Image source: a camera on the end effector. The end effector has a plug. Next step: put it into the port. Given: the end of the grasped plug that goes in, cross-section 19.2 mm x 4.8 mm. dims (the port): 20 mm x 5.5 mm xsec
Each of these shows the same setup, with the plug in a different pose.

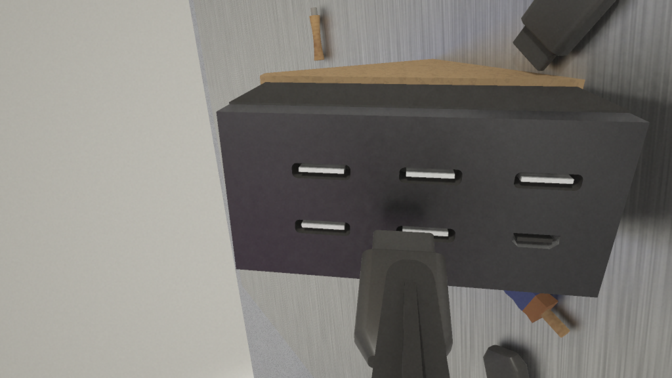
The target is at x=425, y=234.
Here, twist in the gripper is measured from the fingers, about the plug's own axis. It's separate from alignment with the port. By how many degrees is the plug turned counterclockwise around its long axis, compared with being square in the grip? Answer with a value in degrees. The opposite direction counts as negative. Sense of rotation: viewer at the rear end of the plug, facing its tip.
0.0
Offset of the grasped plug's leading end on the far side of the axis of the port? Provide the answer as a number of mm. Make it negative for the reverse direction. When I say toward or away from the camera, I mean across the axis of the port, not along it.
-4.5
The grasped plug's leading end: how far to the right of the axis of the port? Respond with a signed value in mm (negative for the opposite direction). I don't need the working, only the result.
-7.3
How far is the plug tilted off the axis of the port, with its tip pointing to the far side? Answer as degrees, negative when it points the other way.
-17.8

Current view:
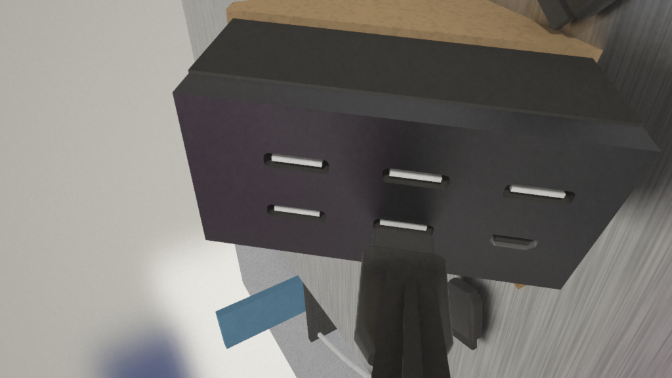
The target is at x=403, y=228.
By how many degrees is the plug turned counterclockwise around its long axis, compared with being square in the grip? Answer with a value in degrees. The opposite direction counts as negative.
-6.9
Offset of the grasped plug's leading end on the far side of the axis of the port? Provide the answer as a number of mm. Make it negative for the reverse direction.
0.0
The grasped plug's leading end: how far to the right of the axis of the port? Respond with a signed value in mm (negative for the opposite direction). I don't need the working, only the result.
0.0
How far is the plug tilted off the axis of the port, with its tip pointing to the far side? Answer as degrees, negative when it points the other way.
0.5

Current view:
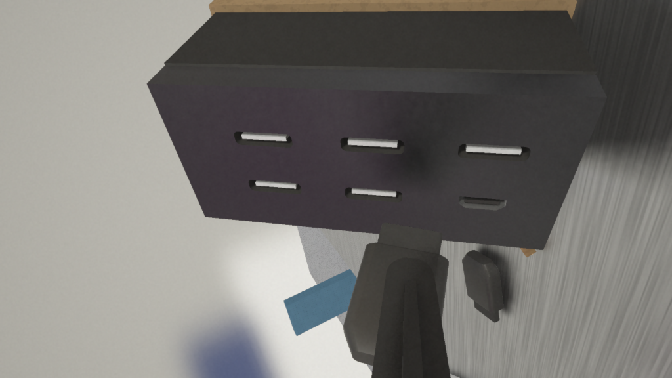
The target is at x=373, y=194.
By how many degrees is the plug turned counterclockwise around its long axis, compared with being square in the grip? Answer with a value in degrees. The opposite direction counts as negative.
-0.4
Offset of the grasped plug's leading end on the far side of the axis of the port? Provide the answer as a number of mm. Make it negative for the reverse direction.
0.5
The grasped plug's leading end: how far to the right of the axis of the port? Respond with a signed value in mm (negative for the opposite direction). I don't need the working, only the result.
14.2
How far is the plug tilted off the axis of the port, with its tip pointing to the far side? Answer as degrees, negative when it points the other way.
-3.3

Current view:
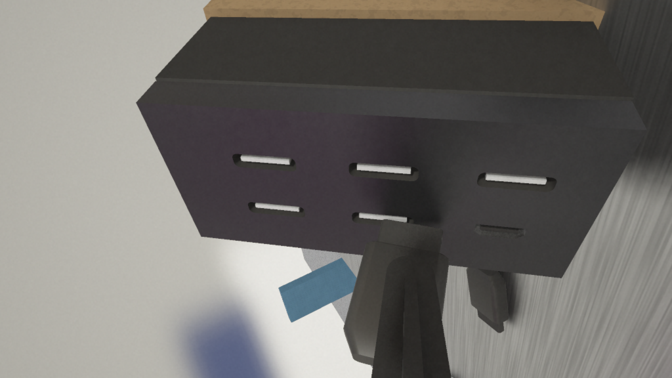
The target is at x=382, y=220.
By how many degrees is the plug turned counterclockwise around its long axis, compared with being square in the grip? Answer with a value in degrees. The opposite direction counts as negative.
-0.8
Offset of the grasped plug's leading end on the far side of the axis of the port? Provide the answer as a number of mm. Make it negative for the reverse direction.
-0.2
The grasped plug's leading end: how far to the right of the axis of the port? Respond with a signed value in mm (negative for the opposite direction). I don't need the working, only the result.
9.5
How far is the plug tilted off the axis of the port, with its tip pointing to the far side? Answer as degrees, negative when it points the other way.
-6.1
